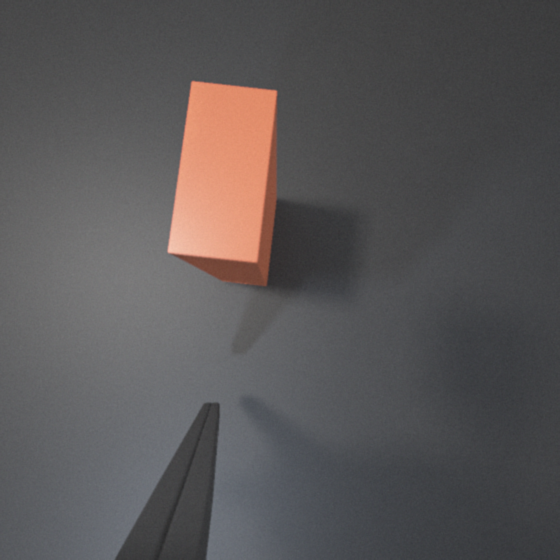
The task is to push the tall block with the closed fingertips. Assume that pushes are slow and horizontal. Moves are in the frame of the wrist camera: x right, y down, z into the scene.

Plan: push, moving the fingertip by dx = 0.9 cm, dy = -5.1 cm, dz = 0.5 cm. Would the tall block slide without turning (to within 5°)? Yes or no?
Yes

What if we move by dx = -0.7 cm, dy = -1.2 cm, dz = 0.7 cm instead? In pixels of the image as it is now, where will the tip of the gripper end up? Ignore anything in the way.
[197, 368]

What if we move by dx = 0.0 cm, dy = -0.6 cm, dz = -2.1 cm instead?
[198, 413]

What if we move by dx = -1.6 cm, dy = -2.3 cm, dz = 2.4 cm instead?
[186, 335]

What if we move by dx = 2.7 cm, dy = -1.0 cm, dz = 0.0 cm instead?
[284, 379]

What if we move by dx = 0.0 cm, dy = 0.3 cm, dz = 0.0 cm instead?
[212, 413]
